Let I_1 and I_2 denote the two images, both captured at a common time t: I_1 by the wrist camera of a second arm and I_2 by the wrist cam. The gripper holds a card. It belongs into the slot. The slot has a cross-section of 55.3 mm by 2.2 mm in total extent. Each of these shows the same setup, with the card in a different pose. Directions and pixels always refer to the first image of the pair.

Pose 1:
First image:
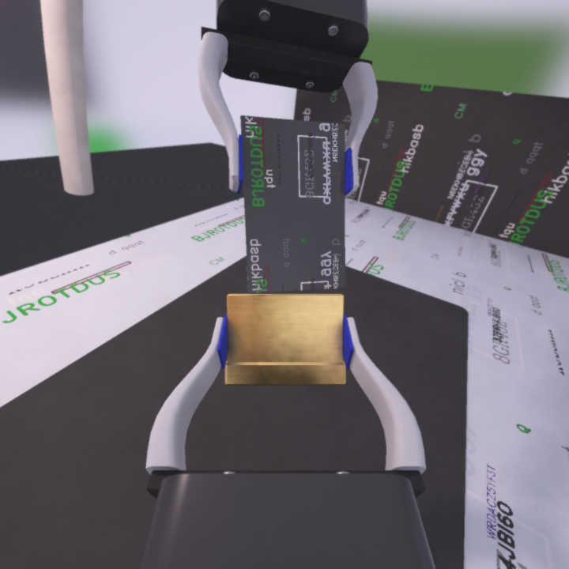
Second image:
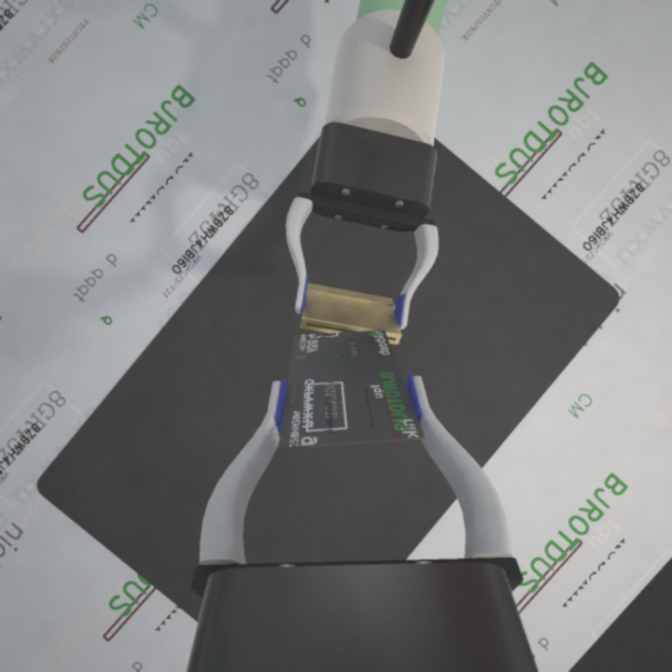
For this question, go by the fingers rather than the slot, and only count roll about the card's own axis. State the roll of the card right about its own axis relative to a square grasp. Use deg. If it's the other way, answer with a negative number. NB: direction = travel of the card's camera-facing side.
0
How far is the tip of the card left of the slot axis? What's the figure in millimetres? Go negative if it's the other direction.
-7.1
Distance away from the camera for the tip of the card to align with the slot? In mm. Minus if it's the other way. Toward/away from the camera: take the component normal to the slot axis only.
-1.2
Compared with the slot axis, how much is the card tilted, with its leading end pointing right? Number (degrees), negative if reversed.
+1
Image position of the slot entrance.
x=285, y=294

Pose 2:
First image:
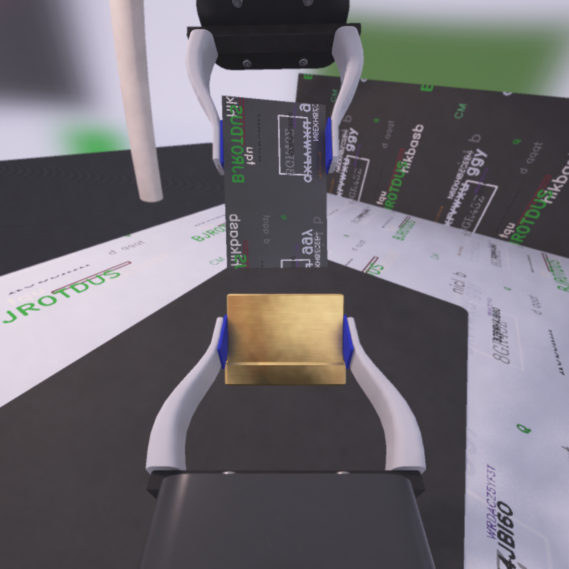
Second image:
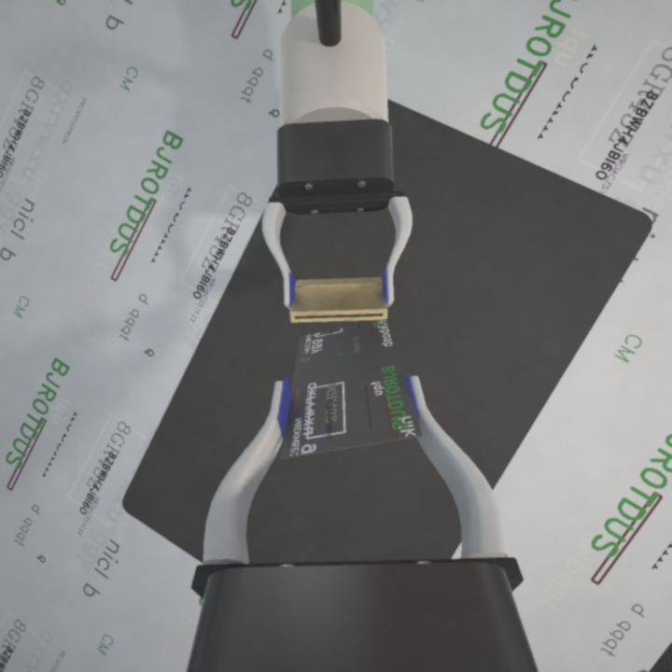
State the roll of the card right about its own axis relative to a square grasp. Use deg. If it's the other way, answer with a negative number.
+11
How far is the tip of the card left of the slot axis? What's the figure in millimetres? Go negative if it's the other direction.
+3.5
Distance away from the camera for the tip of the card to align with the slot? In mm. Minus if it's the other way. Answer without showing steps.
-0.2
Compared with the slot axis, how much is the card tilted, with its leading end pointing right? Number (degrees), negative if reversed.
+1
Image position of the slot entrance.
x=285, y=294
